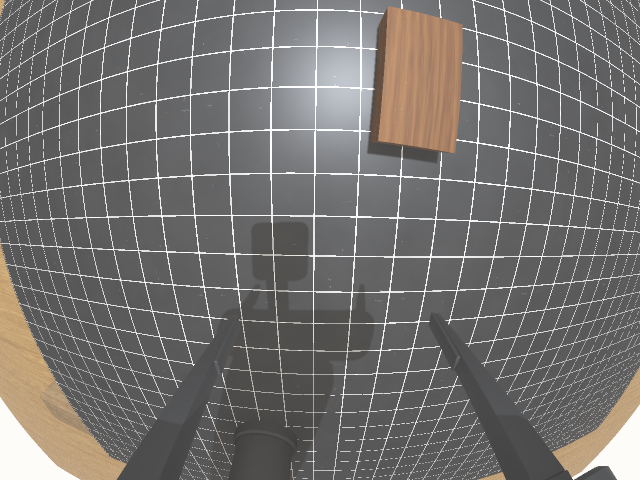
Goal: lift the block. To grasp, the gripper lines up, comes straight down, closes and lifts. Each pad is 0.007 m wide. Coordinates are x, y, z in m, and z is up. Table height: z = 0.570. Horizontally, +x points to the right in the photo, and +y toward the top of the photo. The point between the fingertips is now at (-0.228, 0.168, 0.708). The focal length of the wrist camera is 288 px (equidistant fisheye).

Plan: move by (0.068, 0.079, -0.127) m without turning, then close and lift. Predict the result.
It's held firmly, and lifts cleanly.

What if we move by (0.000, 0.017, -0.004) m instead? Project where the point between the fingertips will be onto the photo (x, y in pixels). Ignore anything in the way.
(336, 281)

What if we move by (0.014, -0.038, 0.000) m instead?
(362, 386)
